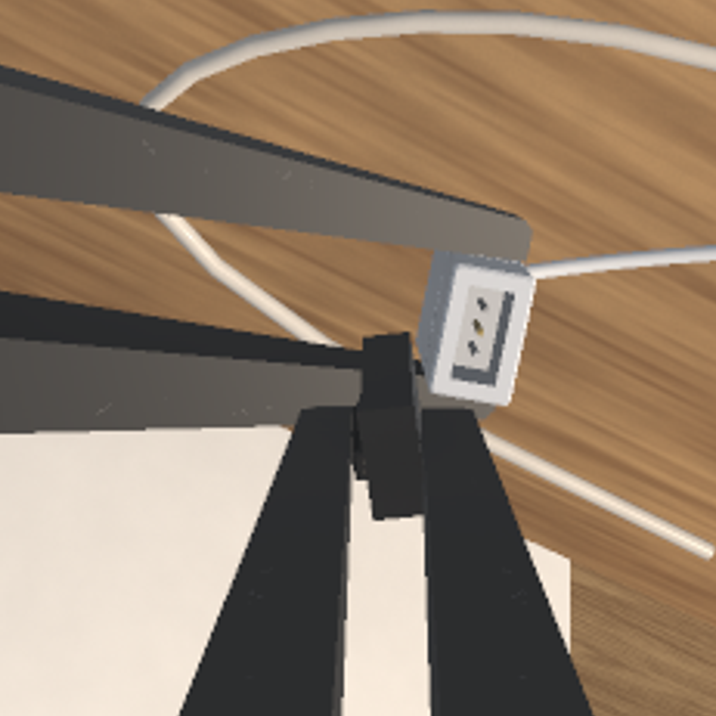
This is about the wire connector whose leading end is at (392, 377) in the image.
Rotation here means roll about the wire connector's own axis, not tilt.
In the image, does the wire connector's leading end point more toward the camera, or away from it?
Away

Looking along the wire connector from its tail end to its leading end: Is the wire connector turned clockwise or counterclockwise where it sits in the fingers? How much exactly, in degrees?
Counterclockwise, 7°

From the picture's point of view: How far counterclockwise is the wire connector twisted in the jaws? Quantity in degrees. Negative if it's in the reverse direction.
7
